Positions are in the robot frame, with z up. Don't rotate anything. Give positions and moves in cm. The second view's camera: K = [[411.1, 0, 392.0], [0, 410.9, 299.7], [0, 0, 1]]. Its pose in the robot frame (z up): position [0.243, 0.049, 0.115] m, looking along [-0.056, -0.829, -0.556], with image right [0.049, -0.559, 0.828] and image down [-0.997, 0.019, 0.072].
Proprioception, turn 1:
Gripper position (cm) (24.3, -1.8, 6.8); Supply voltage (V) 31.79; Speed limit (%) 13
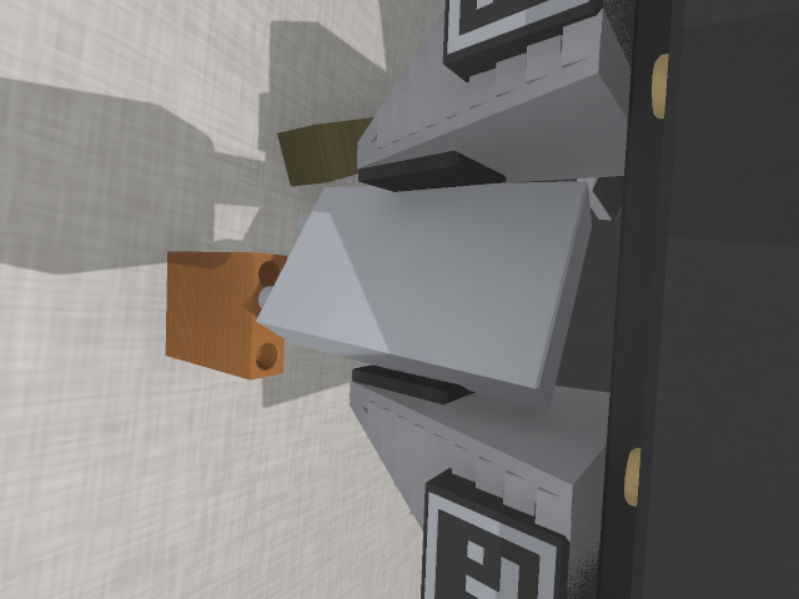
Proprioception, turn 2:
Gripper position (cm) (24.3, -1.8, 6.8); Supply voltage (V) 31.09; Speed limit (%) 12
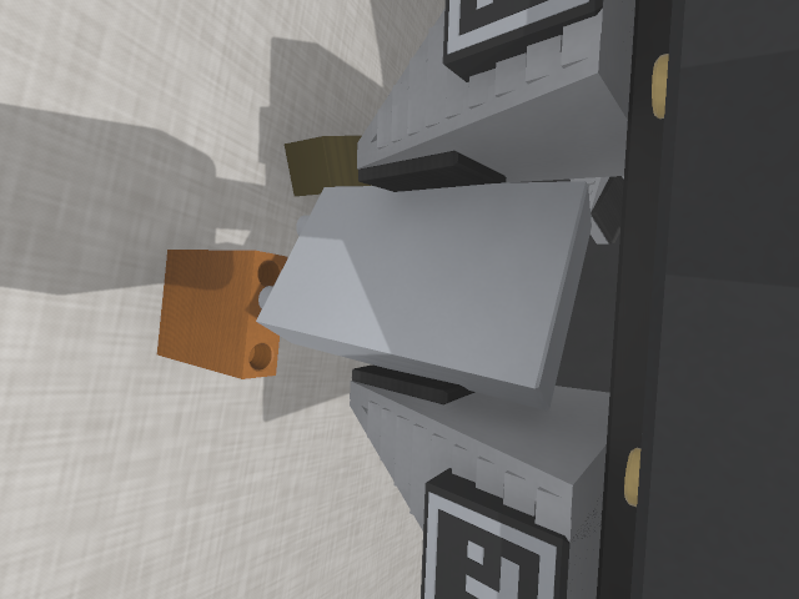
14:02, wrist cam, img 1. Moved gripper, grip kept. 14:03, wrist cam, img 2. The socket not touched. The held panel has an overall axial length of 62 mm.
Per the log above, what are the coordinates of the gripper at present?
(24.3, -1.8, 6.8)
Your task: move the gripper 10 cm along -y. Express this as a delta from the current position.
(0.0, -10.0, 0.0)
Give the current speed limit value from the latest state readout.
12%
